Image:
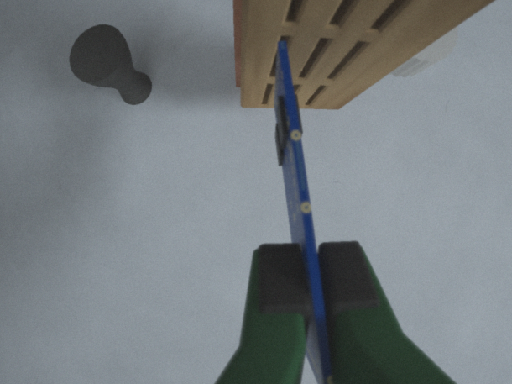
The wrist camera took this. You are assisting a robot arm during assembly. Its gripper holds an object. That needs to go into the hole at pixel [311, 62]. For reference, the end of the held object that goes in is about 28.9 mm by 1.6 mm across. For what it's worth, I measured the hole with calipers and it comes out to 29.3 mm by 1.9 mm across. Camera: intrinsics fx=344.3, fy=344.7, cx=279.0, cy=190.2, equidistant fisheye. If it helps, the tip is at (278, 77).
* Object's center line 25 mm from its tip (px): (293, 184)
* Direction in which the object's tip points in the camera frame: [-0.12, -0.98, 0.18]
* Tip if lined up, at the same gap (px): (312, 82)
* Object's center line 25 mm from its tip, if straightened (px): (280, 187)
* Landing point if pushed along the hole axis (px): (278, 55)
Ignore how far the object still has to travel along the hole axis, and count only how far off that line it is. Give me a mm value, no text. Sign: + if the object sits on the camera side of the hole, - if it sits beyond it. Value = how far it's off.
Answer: 5.2
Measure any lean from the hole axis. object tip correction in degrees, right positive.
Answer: 7
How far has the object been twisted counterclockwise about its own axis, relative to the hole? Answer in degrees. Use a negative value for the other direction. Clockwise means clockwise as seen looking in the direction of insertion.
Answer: 3
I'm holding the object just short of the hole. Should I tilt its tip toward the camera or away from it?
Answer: Toward the camera.
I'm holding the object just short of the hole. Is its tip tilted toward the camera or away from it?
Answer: Away from the camera.
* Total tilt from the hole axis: 13°
